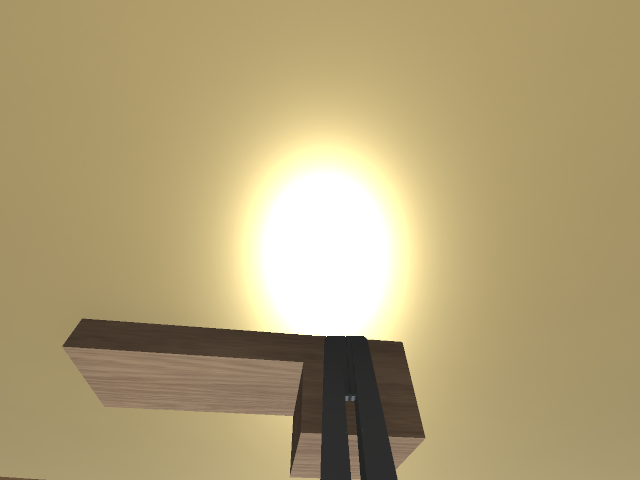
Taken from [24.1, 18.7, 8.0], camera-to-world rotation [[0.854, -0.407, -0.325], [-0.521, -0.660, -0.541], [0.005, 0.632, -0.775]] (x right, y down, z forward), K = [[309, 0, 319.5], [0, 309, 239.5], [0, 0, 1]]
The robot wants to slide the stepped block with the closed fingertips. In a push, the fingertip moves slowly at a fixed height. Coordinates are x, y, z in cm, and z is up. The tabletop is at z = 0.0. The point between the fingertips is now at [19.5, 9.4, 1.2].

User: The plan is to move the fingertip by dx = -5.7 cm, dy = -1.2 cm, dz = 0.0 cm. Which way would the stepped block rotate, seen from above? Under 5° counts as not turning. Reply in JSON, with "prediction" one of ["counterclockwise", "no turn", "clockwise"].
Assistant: {"prediction": "counterclockwise"}
